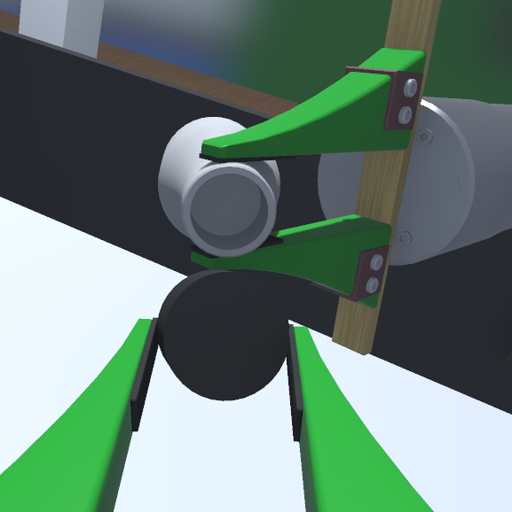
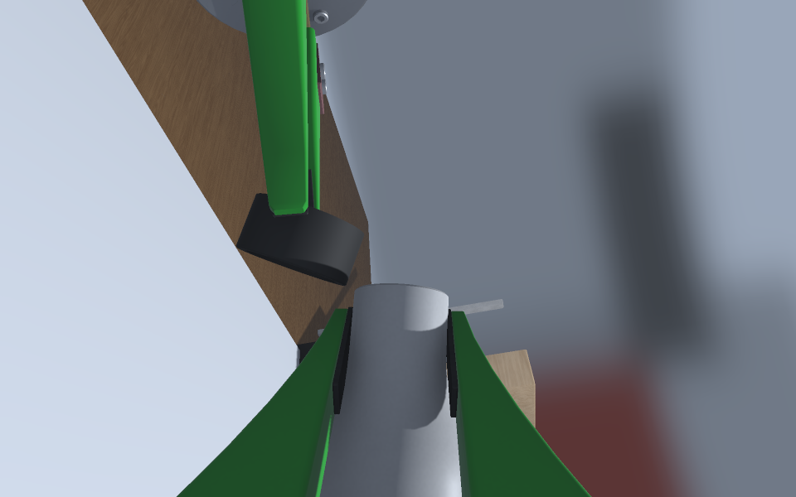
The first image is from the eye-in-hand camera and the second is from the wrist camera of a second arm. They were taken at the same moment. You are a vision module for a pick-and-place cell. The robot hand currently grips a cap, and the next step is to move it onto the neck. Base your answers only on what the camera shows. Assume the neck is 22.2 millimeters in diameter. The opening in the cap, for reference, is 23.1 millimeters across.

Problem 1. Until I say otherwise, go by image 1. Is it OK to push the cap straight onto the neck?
Not yet. Tilt the cap's rear end 12° to the left and 13° away from the viewer, pivoting on its leading end. Move the cap 9.1 mm to the right and 25.5 mm toward the viewer. Then guide it straight on.

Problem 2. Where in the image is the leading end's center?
[215, 327]

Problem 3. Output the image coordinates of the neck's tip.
[229, 212]

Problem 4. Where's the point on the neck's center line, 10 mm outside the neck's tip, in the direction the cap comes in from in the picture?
[232, 221]

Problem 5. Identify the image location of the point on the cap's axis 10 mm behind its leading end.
[224, 334]

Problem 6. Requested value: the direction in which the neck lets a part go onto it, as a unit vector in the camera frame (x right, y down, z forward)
[-0.03, -0.26, 0.96]

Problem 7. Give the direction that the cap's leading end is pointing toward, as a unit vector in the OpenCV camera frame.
[-0.18, -0.01, 0.98]

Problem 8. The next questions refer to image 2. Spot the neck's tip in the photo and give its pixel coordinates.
[401, 293]

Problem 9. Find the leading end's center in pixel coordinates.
[291, 267]

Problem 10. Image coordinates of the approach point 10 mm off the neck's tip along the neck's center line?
[404, 253]

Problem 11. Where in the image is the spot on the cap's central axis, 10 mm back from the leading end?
[305, 228]

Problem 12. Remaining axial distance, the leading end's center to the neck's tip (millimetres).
5.0 mm

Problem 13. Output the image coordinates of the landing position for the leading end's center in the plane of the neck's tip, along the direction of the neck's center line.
[289, 287]

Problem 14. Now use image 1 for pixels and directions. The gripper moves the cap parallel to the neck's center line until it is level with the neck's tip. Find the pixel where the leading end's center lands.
[214, 319]

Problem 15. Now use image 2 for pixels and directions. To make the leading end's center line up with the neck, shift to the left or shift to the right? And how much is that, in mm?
Right, 26.7 mm

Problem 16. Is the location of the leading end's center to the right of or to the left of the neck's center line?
Left
